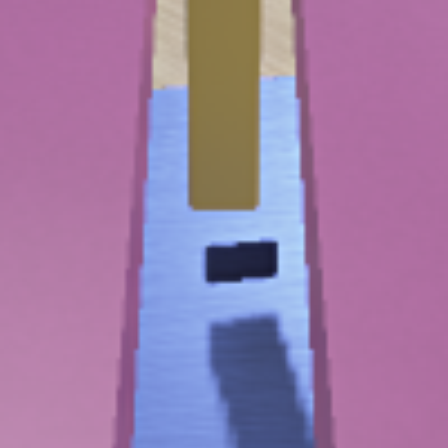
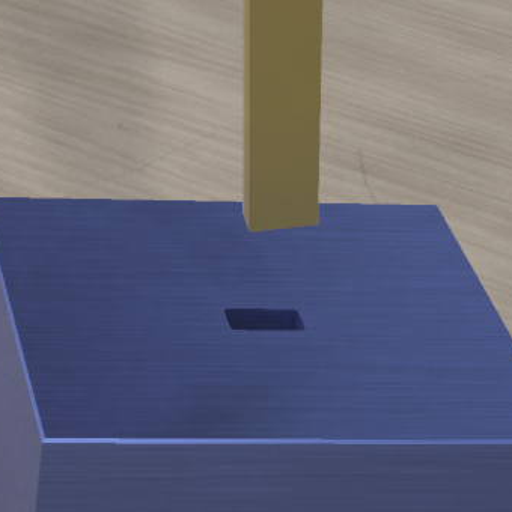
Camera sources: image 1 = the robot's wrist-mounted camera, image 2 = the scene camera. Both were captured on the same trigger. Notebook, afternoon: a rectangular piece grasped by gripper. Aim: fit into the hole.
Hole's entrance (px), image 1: (241, 261)
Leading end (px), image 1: (223, 194)
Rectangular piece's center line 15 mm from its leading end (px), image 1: (223, 90)
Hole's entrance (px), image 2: (264, 319)
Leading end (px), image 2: (280, 218)
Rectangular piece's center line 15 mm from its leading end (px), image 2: (281, 96)
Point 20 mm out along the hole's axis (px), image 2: (287, 151)
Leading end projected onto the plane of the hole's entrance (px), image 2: (266, 319)
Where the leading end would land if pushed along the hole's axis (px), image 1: (239, 261)
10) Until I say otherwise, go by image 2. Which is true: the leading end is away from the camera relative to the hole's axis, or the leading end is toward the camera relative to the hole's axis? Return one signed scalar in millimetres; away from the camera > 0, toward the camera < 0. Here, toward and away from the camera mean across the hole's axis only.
0
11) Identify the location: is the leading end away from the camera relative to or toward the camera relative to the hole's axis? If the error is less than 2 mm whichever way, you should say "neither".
neither
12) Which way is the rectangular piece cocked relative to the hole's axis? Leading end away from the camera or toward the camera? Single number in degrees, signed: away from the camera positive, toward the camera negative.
9
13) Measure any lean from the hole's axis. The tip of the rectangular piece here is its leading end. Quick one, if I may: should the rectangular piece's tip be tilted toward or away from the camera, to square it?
Toward
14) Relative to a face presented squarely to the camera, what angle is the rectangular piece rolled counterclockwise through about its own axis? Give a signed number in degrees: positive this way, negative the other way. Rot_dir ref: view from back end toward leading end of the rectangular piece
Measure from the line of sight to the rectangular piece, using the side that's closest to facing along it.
12
